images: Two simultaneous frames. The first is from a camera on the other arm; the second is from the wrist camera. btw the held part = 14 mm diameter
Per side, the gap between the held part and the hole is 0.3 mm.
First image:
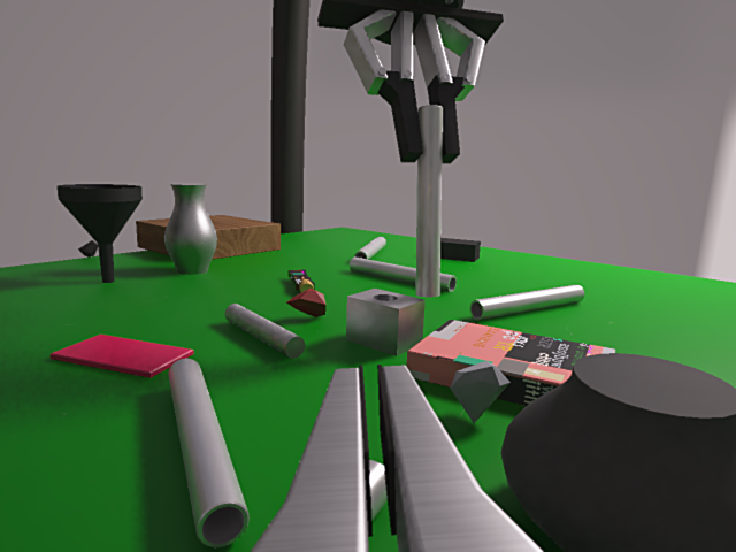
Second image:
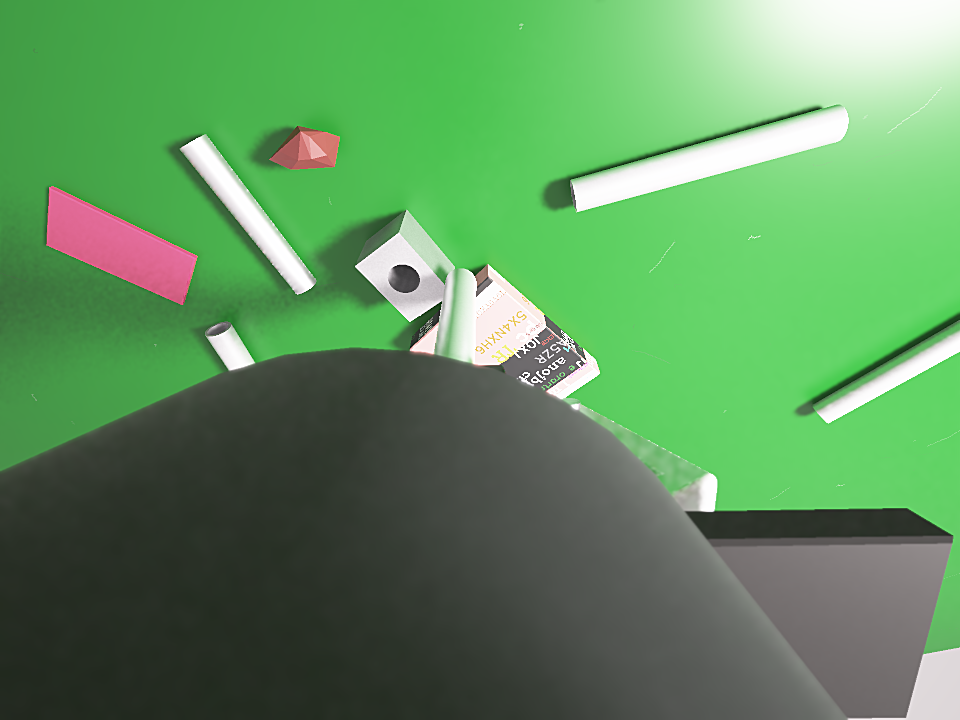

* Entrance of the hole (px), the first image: (385, 297)
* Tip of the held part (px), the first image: (427, 295)
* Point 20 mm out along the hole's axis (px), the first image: (386, 263)
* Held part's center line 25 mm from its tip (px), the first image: (428, 252)
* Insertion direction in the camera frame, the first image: [-0.03, 0.97, 0.22]
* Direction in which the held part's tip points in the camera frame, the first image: [0.00, 0.99, 0.12]
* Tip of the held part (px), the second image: (460, 283)
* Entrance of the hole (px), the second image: (403, 279)
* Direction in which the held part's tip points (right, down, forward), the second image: [0.00, -0.55, 0.84]
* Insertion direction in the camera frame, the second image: [-0.01, -0.64, 0.77]
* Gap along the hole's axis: 0.9 mm
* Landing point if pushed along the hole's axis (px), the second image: (461, 282)
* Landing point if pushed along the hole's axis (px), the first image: (427, 296)
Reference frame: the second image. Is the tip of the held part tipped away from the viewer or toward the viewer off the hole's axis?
Away
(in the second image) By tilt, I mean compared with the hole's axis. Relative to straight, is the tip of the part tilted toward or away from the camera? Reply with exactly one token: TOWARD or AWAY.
AWAY
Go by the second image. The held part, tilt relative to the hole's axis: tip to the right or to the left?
Right
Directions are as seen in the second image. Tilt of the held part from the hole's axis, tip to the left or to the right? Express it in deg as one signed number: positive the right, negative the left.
2
